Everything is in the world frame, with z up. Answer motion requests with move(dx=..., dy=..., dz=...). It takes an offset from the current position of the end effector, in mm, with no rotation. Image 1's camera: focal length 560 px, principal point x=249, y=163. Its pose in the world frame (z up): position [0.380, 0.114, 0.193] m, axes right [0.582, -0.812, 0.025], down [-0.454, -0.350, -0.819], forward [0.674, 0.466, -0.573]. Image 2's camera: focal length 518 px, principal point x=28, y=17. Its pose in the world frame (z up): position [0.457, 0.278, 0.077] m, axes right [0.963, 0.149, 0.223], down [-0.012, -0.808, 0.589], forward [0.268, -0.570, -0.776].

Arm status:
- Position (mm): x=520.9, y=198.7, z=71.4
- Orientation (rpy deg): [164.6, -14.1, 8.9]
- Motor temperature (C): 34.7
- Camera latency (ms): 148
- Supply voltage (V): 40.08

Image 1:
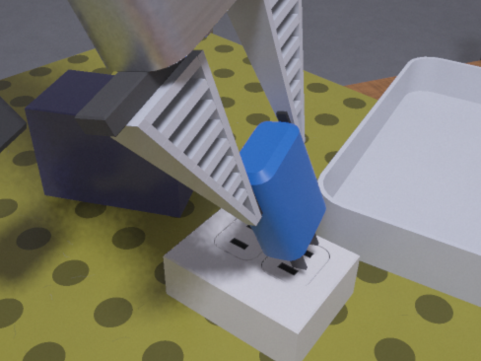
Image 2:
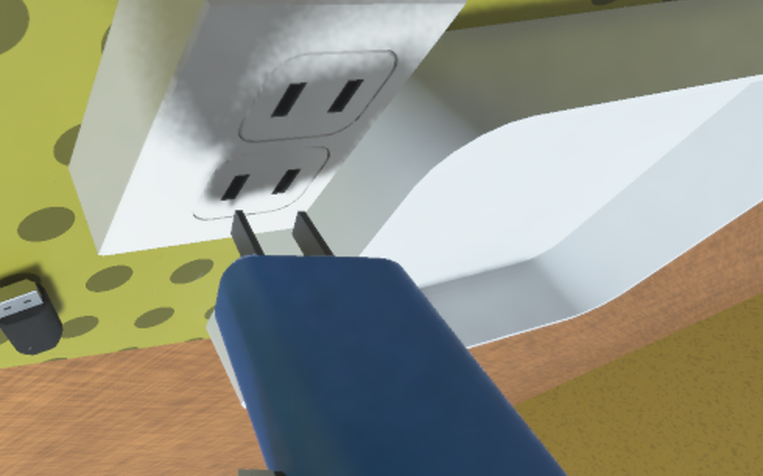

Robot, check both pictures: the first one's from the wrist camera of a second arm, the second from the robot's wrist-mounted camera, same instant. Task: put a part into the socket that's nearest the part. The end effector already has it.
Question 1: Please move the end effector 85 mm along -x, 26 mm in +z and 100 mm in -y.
move(dx=-85.0, dy=-100.0, dz=26.0)

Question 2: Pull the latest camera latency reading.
148 ms

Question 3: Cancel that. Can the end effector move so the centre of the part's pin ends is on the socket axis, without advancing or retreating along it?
move(dx=0.2, dy=4.6, dz=0.0)
